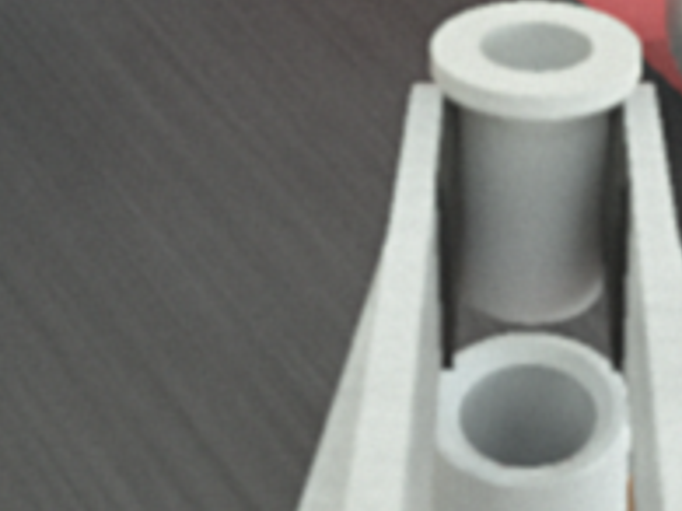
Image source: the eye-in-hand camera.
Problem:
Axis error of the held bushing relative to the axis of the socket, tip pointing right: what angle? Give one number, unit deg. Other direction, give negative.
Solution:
-1
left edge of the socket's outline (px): [457, 403]
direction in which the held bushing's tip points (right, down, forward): [-0.02, 0.88, 0.48]
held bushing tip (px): [530, 280]

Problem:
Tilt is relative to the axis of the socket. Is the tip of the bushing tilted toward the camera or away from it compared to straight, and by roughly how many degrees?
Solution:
Toward the camera, 8°

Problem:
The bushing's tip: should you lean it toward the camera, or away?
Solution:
away
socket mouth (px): [527, 403]
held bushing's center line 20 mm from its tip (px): [535, 71]

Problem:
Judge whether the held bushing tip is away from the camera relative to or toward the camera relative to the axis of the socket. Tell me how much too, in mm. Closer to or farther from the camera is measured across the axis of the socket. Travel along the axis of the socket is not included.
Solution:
away, 3 mm

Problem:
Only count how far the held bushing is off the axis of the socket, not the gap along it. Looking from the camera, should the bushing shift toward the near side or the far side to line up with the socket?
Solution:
Near side
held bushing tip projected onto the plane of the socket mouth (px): [530, 378]
